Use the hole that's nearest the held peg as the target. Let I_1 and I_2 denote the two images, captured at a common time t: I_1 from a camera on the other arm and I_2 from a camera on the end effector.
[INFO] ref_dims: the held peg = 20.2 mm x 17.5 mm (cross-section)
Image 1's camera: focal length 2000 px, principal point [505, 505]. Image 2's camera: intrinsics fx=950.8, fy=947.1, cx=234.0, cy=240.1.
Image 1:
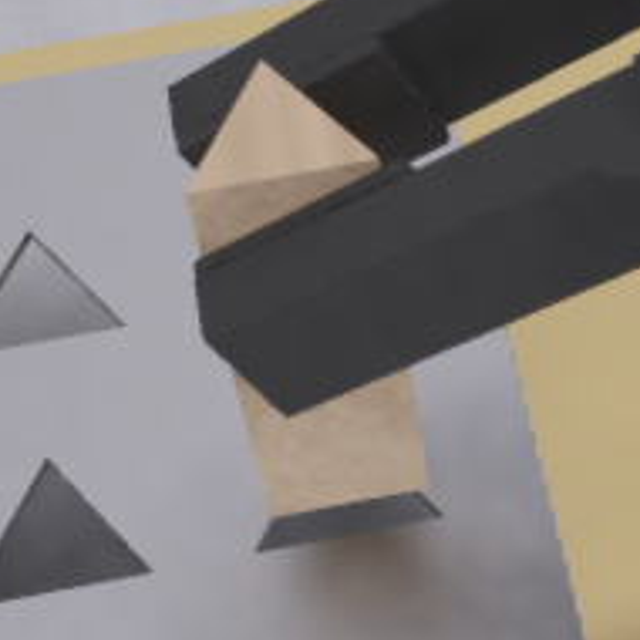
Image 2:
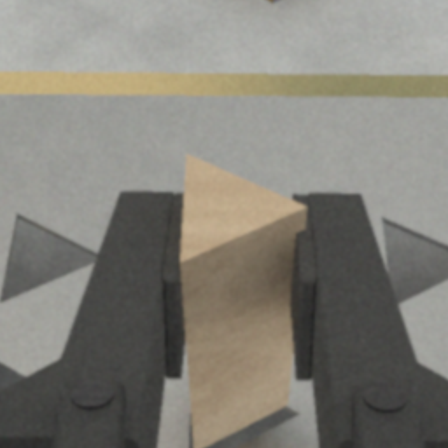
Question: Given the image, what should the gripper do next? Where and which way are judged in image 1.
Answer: It's lined up and straight, so push it straight in.

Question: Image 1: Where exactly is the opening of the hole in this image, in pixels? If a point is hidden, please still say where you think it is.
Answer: [342, 490]

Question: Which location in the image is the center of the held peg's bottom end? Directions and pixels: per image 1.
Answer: [343, 466]

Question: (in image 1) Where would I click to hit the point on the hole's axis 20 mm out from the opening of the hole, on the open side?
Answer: [322, 396]

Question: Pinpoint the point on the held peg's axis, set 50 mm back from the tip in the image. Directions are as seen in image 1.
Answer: [286, 194]

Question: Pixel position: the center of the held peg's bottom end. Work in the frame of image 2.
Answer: [226, 404]

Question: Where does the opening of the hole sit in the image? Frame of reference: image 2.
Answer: [227, 413]

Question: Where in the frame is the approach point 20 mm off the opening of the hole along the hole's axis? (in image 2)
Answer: [226, 360]

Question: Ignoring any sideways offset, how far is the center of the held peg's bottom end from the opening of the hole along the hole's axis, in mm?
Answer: 5 mm

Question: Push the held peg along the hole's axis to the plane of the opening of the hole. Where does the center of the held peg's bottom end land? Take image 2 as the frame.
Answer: [226, 416]

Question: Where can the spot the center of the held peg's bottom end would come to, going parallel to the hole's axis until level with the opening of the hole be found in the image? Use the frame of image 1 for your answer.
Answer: [348, 489]

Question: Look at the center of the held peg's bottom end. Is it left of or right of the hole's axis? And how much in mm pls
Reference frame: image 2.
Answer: 0 mm
